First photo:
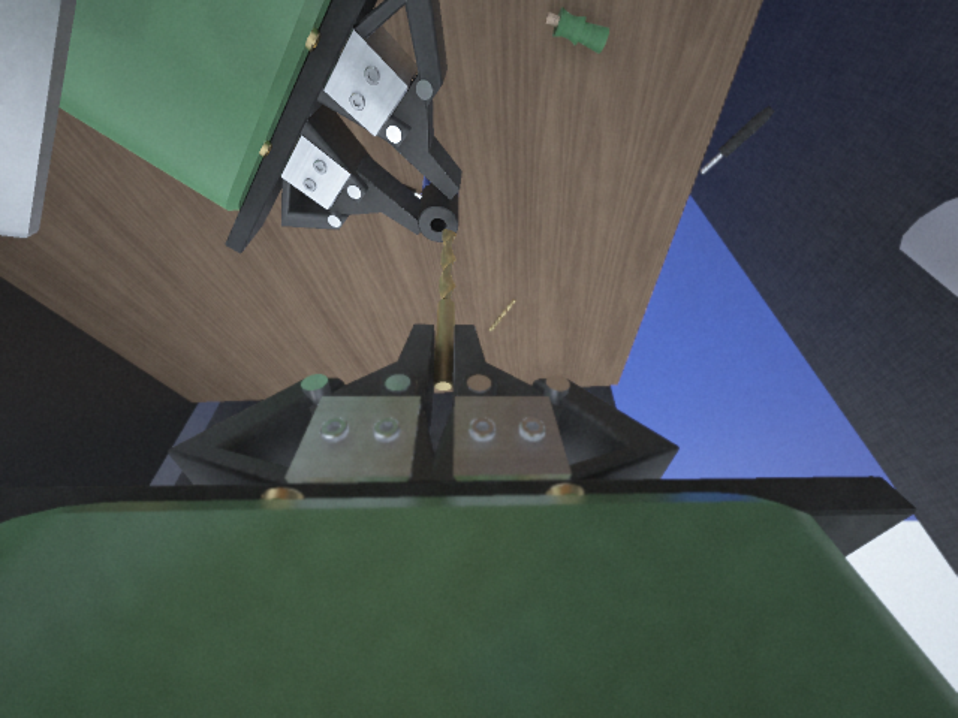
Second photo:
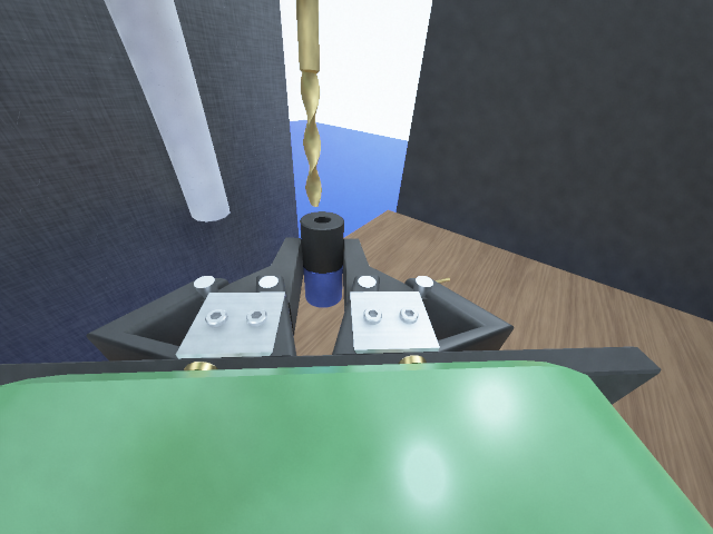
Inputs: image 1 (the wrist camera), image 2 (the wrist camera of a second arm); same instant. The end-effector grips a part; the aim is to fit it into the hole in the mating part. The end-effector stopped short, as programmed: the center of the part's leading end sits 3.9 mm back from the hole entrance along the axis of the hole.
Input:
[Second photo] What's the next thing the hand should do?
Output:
Move the part 2 mm to the right and 3 mm nearer to the camera. Then slide it straight in.
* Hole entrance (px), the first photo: (438, 225)
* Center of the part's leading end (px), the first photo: (449, 232)
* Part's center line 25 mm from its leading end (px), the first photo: (447, 281)
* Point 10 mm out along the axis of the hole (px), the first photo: (437, 243)
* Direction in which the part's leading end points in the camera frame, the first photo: [-0.03, -0.82, 0.57]
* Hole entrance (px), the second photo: (322, 219)
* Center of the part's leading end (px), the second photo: (314, 204)
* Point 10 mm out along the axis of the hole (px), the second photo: (321, 188)
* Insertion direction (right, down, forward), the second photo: [-0.05, 0.83, 0.56]
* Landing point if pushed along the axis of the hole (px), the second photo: (314, 215)
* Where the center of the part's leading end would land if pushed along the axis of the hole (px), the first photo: (449, 226)
